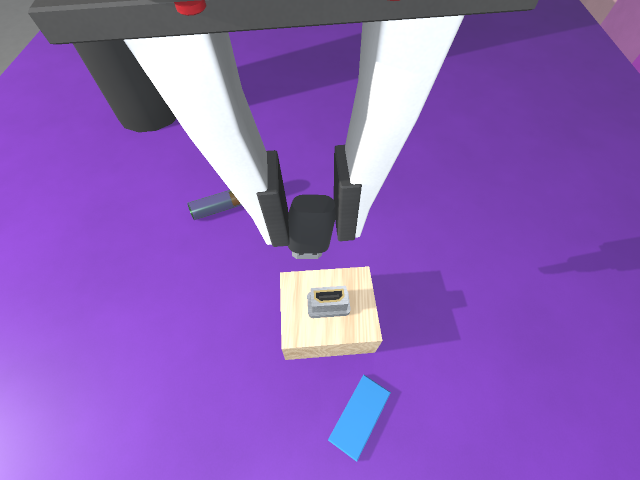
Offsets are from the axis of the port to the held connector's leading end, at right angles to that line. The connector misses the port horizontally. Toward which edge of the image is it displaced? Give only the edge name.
left
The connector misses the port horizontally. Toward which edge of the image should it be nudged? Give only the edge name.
right
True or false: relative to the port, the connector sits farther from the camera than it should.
True
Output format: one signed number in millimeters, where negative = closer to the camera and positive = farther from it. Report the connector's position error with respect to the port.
5
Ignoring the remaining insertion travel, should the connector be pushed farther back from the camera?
No.
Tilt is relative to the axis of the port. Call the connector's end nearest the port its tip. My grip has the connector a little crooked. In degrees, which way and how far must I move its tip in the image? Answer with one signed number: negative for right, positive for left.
-5.0°
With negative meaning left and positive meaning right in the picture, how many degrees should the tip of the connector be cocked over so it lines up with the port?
5.0°
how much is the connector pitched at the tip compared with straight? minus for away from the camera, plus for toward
+3.9°
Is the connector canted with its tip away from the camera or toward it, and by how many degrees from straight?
Tip toward the camera, 3.9°
